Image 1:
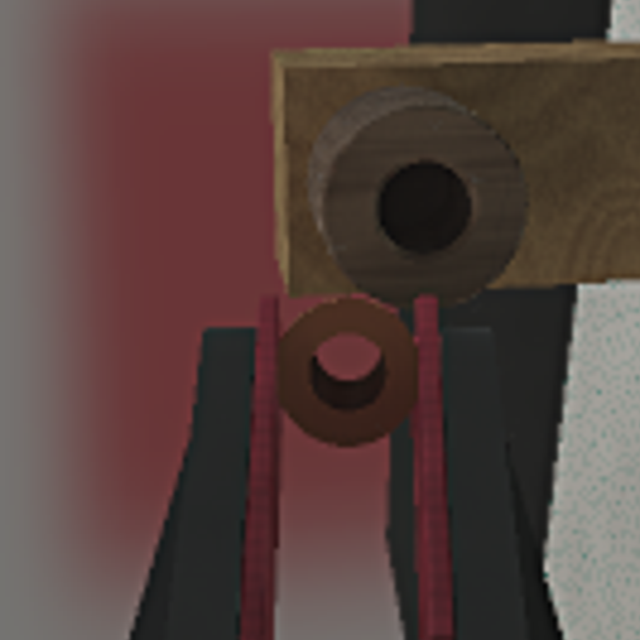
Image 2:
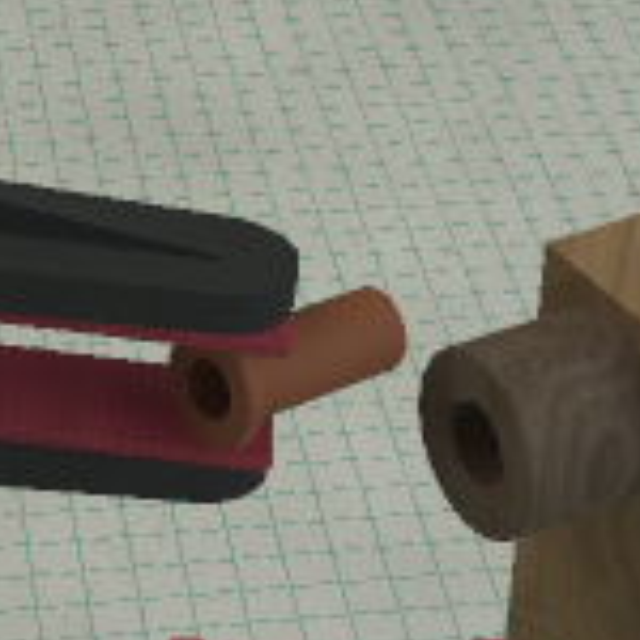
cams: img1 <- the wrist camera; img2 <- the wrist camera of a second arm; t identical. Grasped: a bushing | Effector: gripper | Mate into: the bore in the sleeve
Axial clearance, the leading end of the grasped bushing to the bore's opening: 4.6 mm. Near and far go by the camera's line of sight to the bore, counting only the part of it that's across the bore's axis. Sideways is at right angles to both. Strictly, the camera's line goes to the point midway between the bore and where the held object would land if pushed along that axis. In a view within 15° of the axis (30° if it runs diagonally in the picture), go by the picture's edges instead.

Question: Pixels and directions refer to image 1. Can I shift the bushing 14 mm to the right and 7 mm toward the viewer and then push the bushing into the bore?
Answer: No. Tilt the bushing's back end 13° away from the viewer, pivoting on its tip. Then make that move, and guide it straight in.
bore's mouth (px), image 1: (425, 209)
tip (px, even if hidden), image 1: (348, 346)
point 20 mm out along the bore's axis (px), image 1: (460, 251)
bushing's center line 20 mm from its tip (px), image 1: (347, 368)
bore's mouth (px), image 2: (472, 446)
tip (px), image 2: (375, 329)
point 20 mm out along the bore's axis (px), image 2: (312, 500)
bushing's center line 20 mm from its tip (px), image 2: (235, 379)
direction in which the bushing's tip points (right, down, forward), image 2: [0.71, -0.28, 0.64]
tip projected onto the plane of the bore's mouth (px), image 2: (411, 317)
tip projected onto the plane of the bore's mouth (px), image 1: (343, 334)
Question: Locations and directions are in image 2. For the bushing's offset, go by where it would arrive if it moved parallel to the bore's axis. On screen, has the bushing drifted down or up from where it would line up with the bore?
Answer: Up
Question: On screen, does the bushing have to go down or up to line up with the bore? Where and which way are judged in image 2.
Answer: Down
